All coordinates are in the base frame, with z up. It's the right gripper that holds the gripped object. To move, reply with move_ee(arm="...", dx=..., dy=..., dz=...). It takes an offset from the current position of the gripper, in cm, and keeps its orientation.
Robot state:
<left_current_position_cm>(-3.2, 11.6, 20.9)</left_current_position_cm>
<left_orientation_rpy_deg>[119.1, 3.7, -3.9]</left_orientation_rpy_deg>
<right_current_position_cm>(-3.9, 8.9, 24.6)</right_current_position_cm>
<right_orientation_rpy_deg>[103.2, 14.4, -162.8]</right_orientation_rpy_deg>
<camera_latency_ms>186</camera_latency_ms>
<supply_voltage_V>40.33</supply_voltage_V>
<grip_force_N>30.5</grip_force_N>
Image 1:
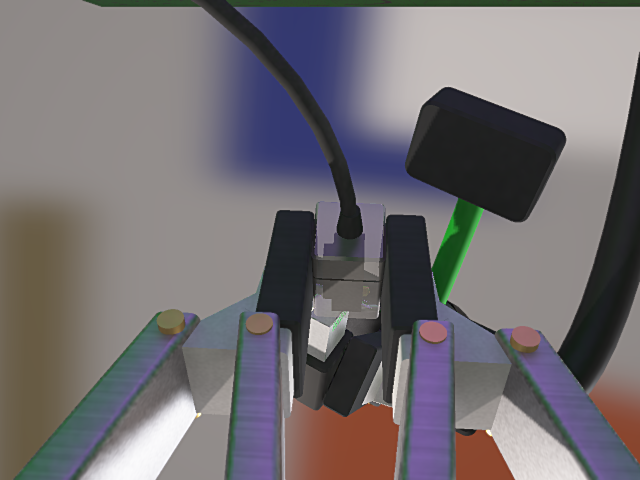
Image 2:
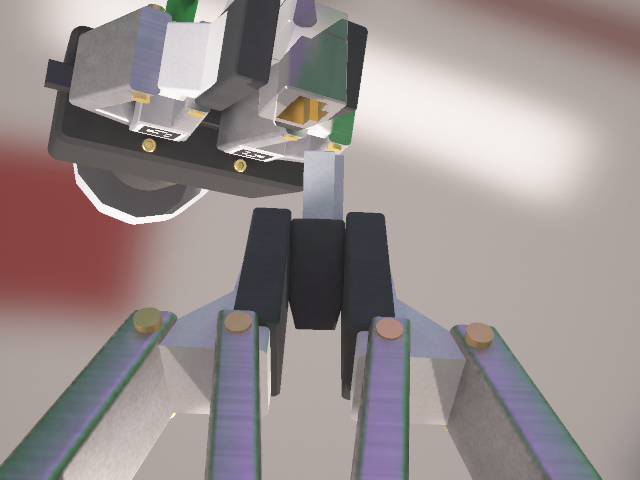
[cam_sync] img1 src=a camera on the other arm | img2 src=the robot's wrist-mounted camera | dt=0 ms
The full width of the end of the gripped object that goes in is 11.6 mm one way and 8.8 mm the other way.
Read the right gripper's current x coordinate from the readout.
-3.9 cm

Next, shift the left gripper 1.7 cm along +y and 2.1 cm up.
move_ee(arm="left", dx=0.0, dy=1.7, dz=2.1)
